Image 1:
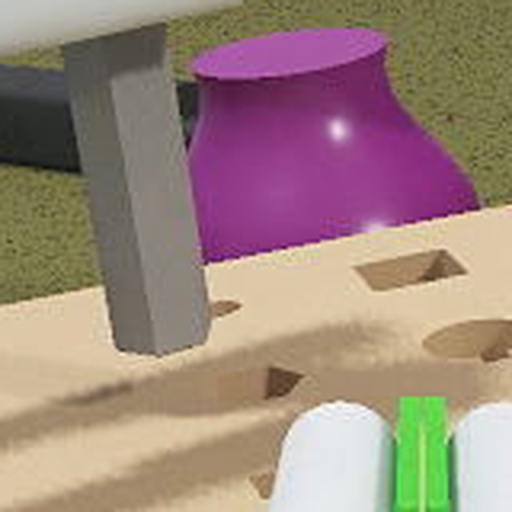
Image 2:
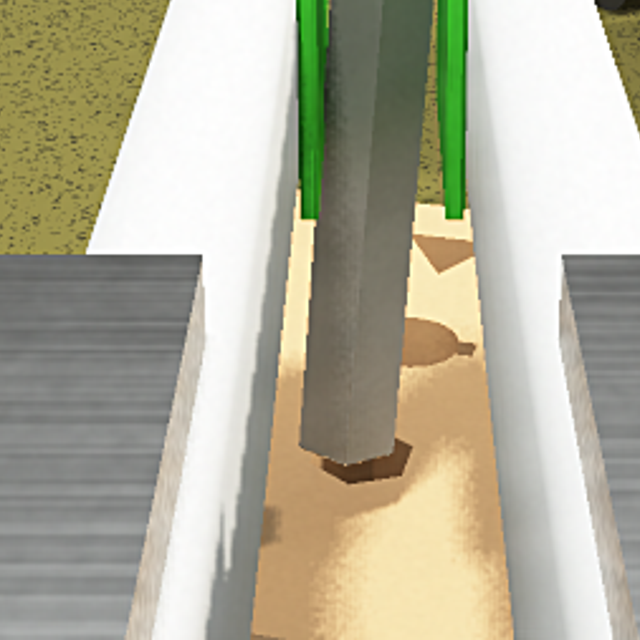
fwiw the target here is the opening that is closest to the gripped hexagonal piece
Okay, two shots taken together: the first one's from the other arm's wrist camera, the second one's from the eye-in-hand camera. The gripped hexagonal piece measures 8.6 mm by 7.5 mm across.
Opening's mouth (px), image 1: (250, 385)
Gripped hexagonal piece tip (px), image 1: (164, 338)
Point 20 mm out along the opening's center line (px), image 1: (211, 149)
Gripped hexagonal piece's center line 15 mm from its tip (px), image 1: (134, 160)
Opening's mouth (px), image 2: (361, 454)
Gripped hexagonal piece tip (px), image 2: (346, 438)
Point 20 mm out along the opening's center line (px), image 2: (365, 241)
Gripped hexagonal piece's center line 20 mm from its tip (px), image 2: (364, 214)
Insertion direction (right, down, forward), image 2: [-0.02, 0.95, 0.33]
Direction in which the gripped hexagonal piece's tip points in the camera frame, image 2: [-0.08, 0.94, 0.33]
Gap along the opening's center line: 6 mm
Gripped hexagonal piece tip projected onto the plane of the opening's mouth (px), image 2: (345, 497)
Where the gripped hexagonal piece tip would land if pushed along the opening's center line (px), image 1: (176, 402)

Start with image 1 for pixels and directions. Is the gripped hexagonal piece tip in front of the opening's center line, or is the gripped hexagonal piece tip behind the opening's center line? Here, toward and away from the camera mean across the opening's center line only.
In front

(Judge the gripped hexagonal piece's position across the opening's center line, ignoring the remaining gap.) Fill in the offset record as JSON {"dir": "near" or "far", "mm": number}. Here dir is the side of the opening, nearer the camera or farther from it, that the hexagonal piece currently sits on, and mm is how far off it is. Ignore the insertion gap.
{"dir": "near", "mm": 1}

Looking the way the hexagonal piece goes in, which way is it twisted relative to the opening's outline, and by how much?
Counterclockwise, 13°

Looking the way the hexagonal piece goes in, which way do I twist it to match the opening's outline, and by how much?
Clockwise, 13°

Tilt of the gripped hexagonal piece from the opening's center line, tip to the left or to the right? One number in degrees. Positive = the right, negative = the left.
-1

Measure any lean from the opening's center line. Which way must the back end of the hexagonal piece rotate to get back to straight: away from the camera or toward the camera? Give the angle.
Away from the camera, 3°

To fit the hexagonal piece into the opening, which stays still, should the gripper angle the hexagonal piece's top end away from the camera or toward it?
Angle the top end 3 degrees away from the camera.

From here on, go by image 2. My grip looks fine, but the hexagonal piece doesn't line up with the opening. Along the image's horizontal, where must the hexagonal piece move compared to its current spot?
To the right of it.

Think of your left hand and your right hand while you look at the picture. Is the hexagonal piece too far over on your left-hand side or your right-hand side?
It's too far over on the left-hand side.
